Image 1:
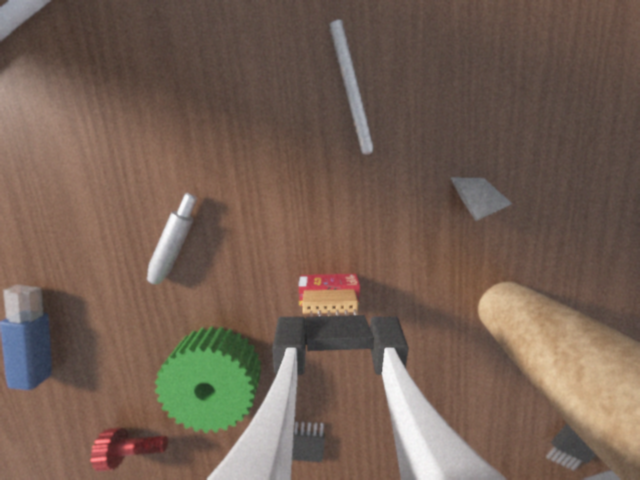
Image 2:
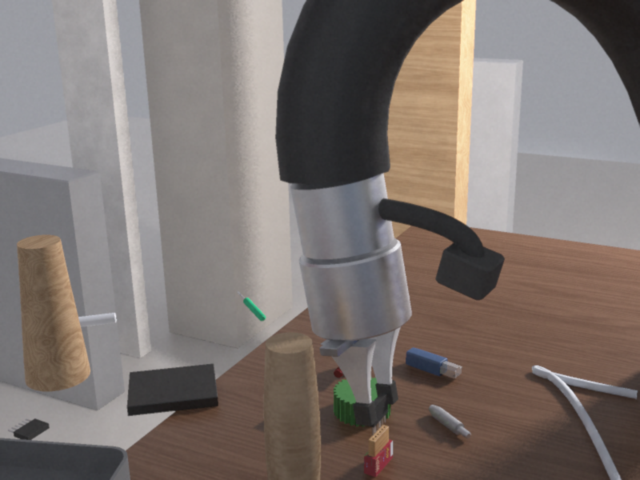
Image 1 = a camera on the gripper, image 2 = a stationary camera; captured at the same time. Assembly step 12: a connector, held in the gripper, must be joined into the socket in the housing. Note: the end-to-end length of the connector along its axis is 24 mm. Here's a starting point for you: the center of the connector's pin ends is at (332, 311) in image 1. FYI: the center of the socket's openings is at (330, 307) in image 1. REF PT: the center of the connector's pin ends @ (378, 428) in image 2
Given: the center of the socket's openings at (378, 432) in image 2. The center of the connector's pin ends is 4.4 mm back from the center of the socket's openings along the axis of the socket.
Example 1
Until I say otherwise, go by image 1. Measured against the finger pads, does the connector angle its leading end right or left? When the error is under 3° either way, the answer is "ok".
left

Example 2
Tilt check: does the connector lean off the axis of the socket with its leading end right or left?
left

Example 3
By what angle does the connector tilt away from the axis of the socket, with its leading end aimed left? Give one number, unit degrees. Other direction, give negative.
3.6

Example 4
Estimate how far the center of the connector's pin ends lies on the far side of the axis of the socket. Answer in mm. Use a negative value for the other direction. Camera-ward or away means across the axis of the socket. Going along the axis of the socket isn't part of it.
-0.6

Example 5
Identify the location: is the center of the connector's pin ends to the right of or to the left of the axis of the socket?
right
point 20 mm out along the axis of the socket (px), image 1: (332, 332)
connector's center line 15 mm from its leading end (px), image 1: (337, 329)
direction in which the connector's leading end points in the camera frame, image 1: [-0.06, -0.23, 0.97]
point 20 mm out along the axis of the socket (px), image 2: (378, 408)
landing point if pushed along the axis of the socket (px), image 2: (378, 433)
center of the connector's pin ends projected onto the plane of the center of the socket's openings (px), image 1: (332, 306)

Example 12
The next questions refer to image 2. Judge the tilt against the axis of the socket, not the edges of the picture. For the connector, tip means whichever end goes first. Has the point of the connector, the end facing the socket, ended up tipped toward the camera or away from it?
Away from it

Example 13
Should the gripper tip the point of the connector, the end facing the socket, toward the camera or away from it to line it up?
Toward the camera
